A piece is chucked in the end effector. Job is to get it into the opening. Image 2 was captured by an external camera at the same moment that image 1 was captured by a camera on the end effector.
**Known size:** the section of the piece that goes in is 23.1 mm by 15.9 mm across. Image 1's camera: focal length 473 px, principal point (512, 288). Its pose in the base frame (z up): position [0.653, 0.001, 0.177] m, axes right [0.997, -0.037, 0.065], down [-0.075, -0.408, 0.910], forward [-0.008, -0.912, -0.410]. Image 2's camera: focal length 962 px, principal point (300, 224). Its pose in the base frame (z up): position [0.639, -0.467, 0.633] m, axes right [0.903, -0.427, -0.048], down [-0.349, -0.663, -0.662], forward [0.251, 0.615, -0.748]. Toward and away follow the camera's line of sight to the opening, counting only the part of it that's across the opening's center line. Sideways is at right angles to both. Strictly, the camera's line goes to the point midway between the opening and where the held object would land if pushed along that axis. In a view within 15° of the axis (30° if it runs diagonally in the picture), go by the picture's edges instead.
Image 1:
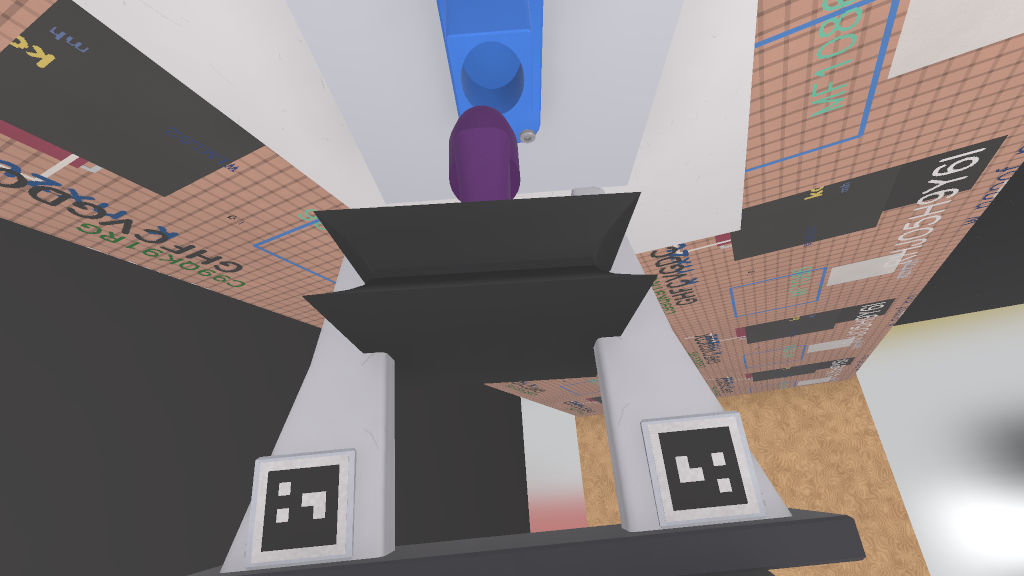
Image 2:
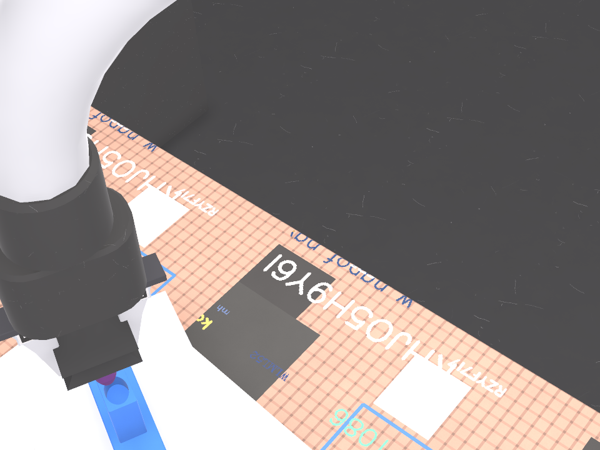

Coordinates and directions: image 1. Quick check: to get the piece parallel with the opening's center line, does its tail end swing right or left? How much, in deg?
0°
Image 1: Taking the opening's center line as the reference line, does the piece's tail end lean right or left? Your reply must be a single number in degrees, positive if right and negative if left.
0
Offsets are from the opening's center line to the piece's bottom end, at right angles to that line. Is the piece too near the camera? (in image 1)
Yes
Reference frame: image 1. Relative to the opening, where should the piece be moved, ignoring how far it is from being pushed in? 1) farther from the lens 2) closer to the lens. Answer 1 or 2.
1
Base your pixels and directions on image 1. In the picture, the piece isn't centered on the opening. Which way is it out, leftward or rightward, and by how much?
Leftward, 3.2 mm
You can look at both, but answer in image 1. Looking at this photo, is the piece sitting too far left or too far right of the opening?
It's sitting too far left.
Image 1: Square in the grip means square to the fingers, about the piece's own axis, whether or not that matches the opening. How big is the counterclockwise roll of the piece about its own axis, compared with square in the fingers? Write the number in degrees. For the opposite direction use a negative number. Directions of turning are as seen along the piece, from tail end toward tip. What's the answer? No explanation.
-1
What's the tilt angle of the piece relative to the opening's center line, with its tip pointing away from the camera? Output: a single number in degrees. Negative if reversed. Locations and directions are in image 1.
0
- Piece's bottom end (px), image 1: (483, 136)
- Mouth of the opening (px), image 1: (492, 81)
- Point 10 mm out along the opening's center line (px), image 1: (494, 111)
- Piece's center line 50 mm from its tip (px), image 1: (491, 339)
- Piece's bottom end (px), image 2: (105, 373)
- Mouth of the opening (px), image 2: (116, 390)
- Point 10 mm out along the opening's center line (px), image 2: (113, 382)
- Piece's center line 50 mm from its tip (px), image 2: (88, 329)
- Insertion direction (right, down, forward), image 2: [0.05, 0.66, 0.75]
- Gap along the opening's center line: 19.8 mm
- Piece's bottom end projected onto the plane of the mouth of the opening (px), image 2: (111, 389)
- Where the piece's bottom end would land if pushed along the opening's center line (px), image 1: (480, 75)
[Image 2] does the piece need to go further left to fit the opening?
no
